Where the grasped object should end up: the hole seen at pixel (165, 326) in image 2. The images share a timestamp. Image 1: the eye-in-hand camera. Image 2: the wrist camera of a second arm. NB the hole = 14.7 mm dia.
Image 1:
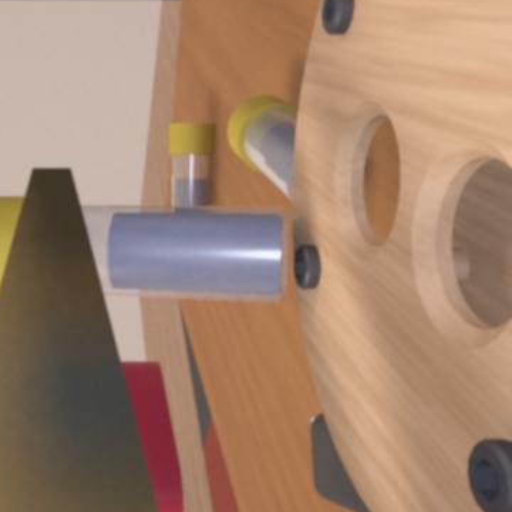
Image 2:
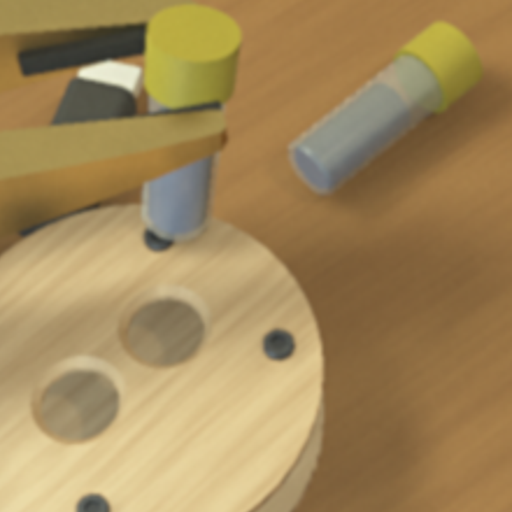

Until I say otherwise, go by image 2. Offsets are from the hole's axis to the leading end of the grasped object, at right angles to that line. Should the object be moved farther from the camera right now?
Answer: No
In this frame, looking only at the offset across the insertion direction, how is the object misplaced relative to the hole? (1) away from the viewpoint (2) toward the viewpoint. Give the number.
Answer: 1
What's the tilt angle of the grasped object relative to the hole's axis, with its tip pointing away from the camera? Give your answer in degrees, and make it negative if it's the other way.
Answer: -13
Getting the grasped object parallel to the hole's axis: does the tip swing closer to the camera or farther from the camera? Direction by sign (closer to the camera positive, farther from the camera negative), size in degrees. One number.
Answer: -13
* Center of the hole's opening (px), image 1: (363, 181)
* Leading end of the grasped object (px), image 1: (287, 254)
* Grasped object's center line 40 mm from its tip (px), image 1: (21, 248)
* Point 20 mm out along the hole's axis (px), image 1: (186, 181)
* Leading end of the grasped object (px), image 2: (176, 218)
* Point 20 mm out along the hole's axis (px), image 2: (153, 273)
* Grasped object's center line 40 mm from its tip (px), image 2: (192, 53)
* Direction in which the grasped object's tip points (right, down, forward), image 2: [-0.11, 0.71, 0.69]
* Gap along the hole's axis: 2 mm
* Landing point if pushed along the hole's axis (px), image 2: (177, 223)
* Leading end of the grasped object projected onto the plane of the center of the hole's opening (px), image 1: (301, 254)
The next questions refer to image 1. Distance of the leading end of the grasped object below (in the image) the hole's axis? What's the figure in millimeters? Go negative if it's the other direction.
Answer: 9
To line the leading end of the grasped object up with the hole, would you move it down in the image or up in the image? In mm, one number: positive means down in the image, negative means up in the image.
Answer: -9
